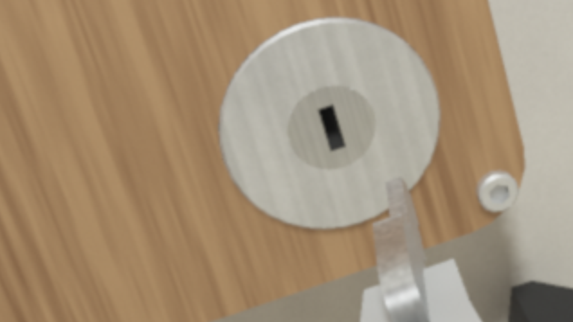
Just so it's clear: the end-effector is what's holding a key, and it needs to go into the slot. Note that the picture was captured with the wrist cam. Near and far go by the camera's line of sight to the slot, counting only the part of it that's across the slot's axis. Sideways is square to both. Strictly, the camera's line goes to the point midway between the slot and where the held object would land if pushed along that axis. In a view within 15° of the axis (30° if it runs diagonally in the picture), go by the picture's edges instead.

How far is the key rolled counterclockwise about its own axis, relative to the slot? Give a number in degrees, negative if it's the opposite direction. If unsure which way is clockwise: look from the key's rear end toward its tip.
+5

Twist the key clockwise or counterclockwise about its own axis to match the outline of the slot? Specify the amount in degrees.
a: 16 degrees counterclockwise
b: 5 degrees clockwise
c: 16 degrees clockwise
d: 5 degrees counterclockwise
b

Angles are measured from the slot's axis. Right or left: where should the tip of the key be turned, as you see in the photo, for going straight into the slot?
left

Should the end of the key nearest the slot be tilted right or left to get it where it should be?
left

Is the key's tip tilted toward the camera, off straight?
No.

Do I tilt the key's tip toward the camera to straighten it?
Yes.
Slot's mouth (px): [331, 127]
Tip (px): [400, 193]
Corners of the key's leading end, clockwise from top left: [390, 189], [405, 183], [411, 197], [395, 202]
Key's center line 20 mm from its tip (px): [413, 266]
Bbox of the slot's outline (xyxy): [317, 103, 346, 151]
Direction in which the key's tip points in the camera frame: [0.00, -0.32, 0.95]
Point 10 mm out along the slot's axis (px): [345, 154]
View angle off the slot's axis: 23 degrees
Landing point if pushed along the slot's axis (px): [358, 120]
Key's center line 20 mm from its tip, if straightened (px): [444, 268]
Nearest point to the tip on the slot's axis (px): [370, 201]
